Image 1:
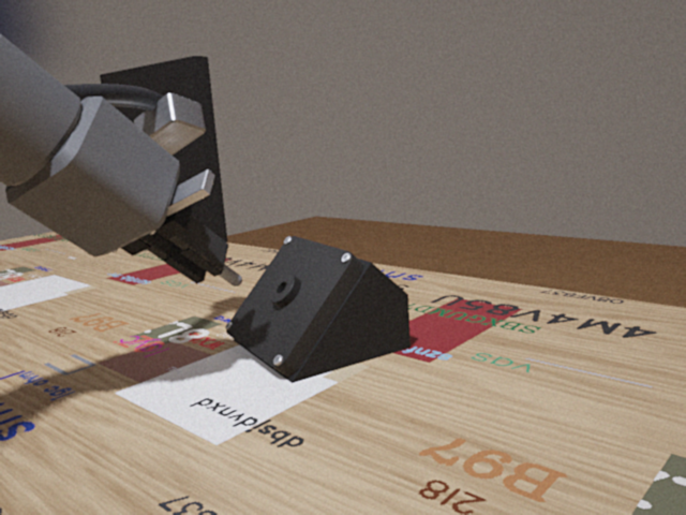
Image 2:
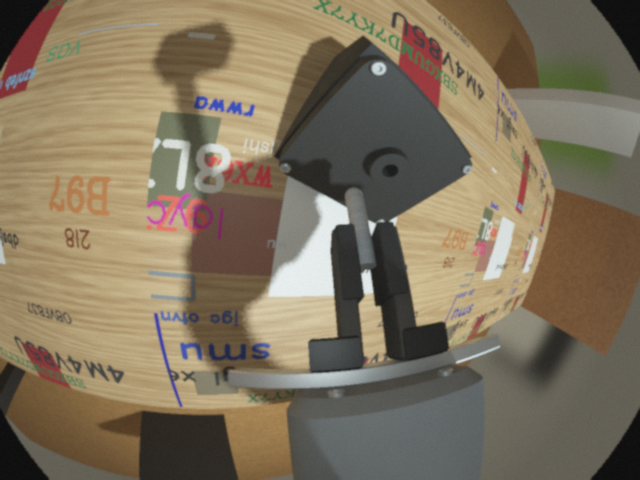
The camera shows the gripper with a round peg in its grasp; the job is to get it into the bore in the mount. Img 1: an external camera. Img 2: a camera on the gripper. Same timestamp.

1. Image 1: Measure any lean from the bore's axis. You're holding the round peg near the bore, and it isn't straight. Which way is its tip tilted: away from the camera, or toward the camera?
away
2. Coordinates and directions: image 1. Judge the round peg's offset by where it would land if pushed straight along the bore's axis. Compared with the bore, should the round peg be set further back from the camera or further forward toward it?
Further forward
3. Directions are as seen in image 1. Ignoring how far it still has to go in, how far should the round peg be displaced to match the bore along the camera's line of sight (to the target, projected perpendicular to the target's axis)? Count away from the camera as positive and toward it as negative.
-17.6 mm
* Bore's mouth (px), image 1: [281, 287]
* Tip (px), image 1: [240, 283]
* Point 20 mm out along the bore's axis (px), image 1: [260, 271]
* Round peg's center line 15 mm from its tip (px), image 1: [225, 272]
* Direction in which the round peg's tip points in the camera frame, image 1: [0.58, 0.51, 0.63]
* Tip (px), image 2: [352, 189]
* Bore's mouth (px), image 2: [390, 170]
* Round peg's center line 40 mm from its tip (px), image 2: [365, 266]
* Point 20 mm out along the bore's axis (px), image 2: [396, 196]
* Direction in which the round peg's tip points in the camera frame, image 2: [-0.06, -0.89, 0.45]
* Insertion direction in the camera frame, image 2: [0.05, -0.85, 0.53]
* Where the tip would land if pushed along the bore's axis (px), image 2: [351, 166]
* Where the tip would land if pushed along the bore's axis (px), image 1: [259, 297]
